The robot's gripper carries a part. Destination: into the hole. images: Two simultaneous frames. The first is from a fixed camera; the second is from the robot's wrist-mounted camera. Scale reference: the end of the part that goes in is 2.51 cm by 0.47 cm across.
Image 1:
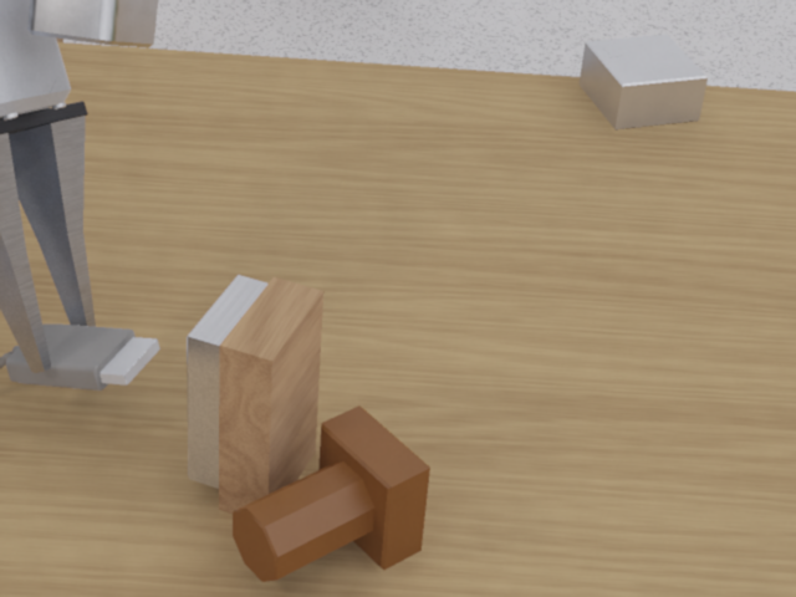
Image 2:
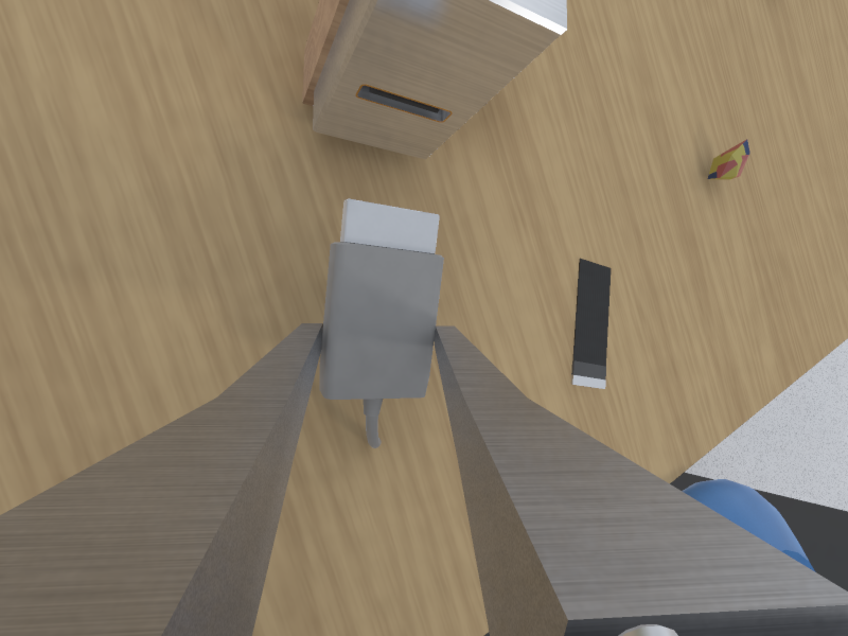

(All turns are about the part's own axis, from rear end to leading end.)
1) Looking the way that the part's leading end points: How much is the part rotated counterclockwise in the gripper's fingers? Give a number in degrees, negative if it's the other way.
-18

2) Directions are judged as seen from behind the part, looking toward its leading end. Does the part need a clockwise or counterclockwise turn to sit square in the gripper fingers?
Counterclockwise
